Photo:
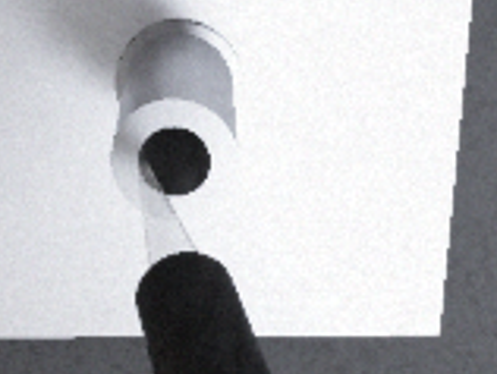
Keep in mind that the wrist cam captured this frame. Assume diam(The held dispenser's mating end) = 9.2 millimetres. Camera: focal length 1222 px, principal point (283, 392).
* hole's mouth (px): (174, 162)
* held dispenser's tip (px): (142, 166)
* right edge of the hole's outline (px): (210, 166)
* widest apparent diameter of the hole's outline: 74 px
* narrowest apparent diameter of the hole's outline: 69 px
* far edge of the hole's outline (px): (170, 196)
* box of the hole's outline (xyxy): [138, 126, 210, 196]
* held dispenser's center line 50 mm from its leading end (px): (194, 324)
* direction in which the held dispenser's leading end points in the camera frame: [-0.23, -0.56, 0.80]
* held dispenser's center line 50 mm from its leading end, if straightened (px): (124, 301)
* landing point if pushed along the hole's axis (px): (143, 164)
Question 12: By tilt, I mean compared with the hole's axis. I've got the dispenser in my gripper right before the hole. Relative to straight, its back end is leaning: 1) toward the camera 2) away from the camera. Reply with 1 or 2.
2
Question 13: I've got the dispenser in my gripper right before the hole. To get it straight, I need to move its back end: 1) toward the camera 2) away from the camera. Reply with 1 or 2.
1
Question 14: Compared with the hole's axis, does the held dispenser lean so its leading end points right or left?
left
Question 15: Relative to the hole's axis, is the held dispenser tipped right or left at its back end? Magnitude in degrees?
right, 11°
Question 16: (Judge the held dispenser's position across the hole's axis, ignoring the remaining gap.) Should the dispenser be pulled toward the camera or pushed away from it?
pulled
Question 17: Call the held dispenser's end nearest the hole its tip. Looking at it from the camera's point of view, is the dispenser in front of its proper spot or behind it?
behind
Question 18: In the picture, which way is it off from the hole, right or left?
left
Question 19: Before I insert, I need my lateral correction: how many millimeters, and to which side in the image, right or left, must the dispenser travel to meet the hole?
5 mm, right
